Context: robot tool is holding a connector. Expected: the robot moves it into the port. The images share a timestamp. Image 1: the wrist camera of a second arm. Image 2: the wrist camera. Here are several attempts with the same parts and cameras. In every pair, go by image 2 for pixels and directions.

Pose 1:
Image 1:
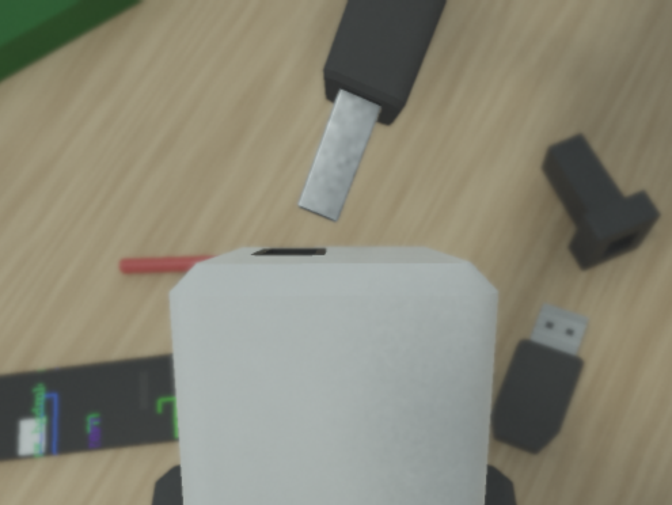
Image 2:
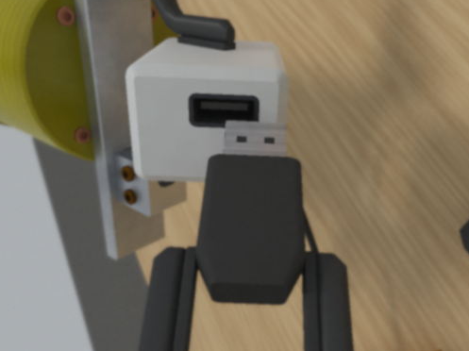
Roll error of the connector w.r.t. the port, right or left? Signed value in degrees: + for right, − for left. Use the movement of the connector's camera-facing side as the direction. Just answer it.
0

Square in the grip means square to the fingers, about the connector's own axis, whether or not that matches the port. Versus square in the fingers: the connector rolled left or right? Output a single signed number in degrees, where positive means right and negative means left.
0

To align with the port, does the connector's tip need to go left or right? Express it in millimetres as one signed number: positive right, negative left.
-6.9

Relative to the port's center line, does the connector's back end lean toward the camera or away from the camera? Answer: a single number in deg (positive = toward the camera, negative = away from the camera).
-22

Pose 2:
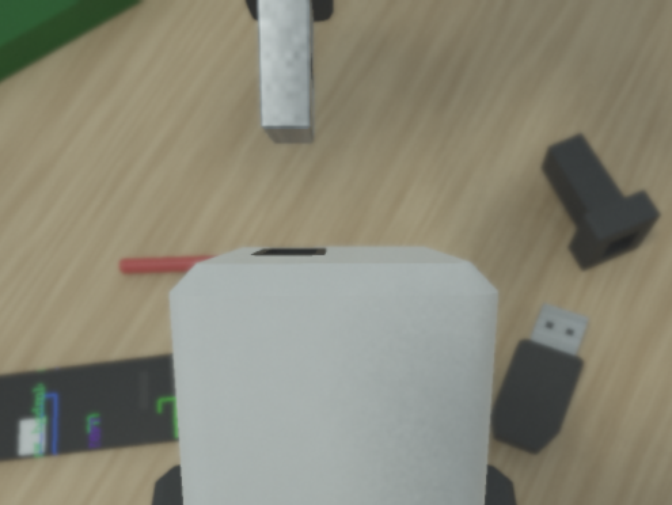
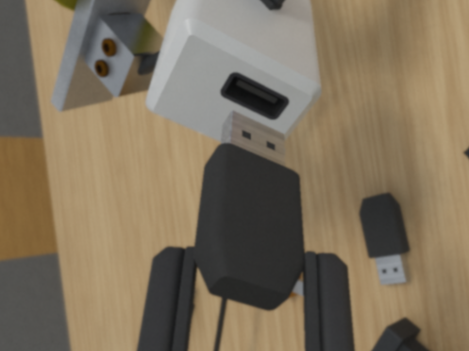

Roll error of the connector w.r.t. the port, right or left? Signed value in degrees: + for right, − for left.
0

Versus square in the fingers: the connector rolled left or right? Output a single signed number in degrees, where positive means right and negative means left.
27

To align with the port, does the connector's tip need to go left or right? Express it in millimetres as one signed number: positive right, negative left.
0.0

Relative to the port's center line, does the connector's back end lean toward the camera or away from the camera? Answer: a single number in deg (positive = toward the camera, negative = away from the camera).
0

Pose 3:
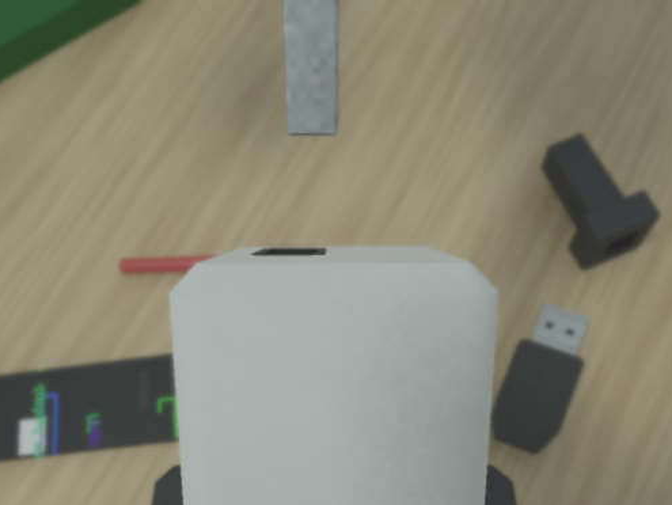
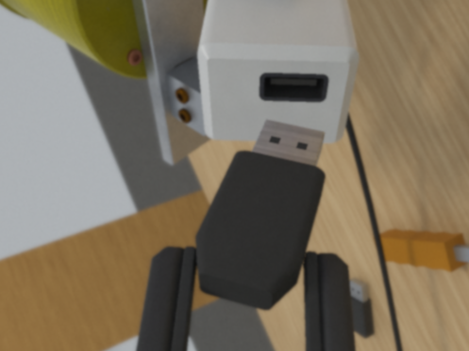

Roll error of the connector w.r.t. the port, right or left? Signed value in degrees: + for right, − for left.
1

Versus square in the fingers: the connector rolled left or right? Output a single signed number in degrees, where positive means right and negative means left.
0

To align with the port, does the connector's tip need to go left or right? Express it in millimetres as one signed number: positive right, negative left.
0.2

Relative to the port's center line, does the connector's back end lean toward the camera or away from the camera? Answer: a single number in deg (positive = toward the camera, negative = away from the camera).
2
